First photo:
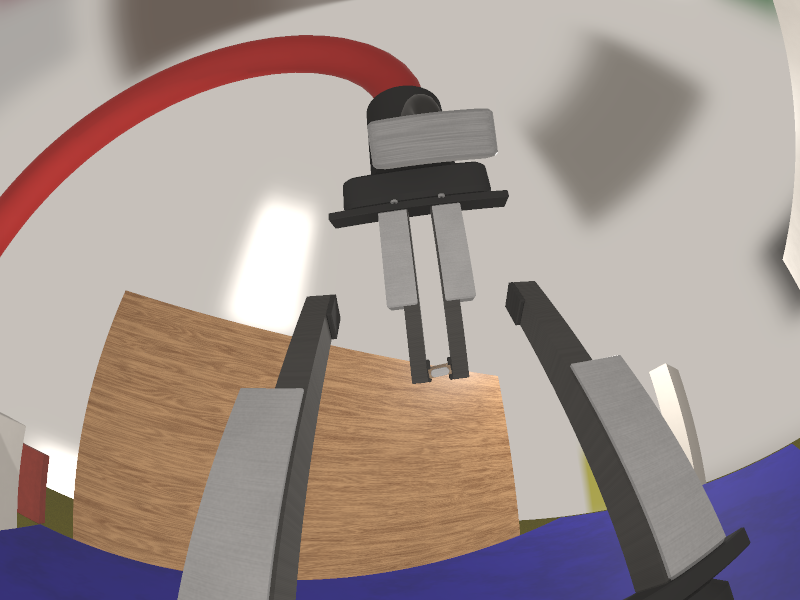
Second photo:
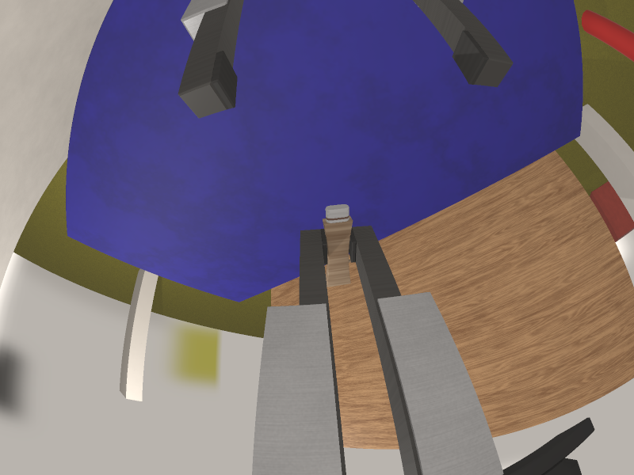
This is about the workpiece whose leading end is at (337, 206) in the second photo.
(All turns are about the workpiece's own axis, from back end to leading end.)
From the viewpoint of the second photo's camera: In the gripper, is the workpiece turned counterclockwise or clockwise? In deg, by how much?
6° counterclockwise
